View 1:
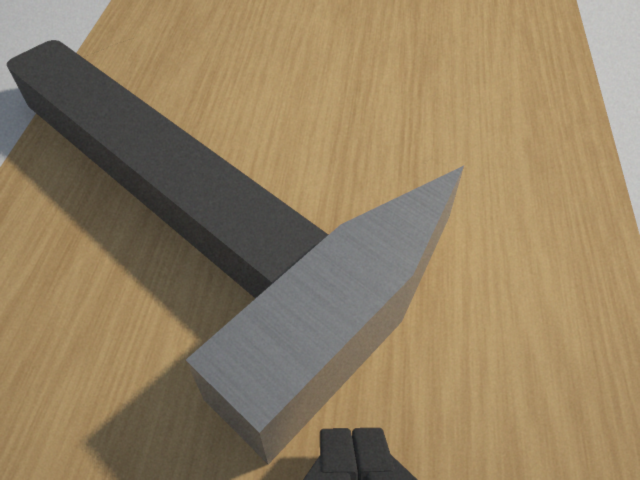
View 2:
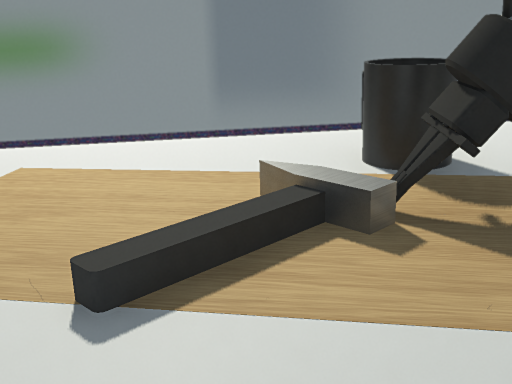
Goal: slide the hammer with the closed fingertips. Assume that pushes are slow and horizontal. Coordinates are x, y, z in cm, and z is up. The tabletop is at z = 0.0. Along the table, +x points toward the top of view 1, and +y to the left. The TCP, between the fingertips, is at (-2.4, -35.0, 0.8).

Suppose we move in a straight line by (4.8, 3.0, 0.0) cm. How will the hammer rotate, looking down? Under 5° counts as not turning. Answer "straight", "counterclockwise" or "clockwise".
clockwise

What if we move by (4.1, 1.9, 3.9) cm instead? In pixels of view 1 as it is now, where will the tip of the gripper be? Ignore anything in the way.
(286, 255)
